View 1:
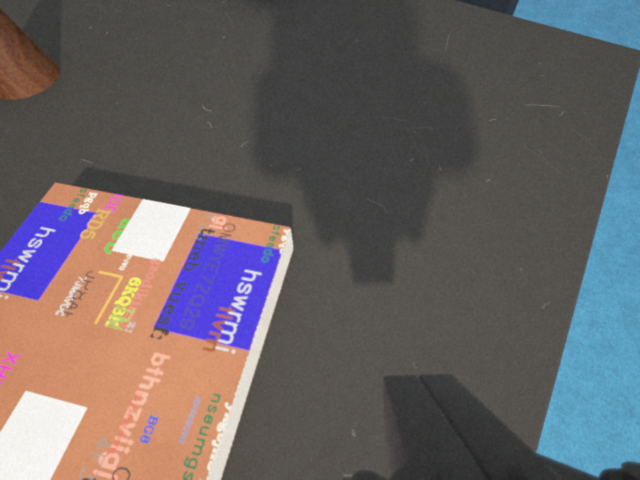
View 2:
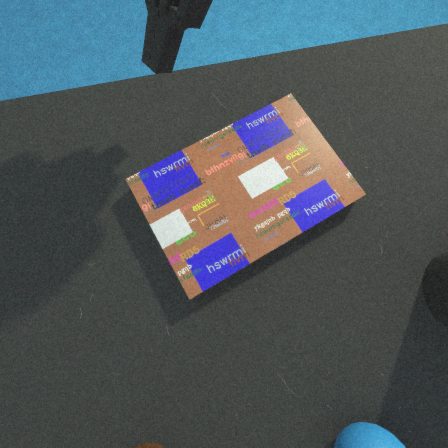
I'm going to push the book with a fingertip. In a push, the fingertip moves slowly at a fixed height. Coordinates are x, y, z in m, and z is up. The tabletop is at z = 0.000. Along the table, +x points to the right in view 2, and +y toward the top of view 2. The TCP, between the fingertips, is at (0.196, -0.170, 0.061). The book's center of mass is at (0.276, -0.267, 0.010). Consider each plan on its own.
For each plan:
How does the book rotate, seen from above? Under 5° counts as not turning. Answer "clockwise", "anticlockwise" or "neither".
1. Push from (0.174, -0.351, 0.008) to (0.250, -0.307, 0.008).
anticlockwise
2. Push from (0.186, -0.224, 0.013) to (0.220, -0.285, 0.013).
anticlockwise
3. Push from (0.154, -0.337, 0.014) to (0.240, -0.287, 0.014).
neither
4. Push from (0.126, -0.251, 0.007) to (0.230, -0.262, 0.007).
anticlockwise
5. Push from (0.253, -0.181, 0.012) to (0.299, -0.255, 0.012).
clockwise
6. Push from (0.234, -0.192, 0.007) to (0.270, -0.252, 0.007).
neither
